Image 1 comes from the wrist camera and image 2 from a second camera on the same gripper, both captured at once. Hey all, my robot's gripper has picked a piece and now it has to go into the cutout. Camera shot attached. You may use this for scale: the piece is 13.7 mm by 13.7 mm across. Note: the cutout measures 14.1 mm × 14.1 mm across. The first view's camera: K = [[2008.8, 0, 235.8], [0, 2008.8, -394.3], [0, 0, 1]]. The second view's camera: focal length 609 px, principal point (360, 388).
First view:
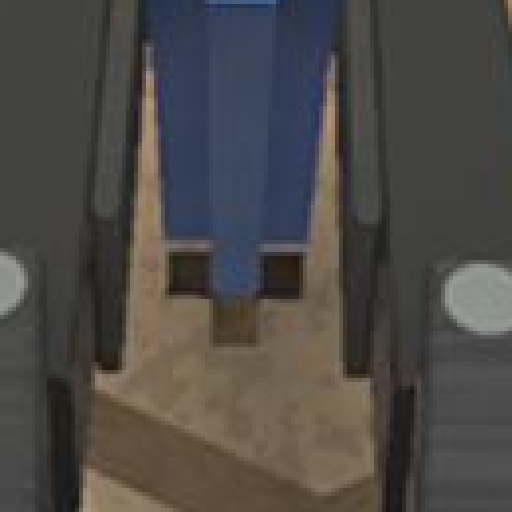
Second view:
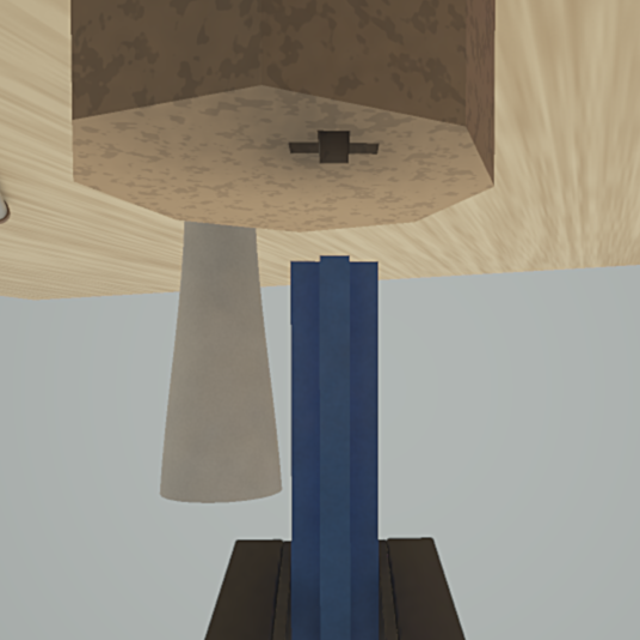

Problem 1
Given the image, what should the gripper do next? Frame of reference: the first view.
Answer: It's lined up and straight, so slide it straight in.
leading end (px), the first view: (236, 219)
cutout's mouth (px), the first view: (235, 275)
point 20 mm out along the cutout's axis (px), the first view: (237, 213)
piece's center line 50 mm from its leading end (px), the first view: (241, 9)
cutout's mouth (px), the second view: (333, 148)
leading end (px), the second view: (334, 263)
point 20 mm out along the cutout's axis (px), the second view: (334, 276)
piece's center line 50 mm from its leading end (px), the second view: (335, 577)
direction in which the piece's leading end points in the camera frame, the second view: [0.00, -1.00, -0.02]
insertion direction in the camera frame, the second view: [0.00, -1.00, -0.03]
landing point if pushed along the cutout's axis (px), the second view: (334, 148)
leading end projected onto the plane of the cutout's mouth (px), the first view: (235, 274)

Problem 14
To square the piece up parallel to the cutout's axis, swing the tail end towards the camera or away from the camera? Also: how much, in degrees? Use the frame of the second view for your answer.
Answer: 0°
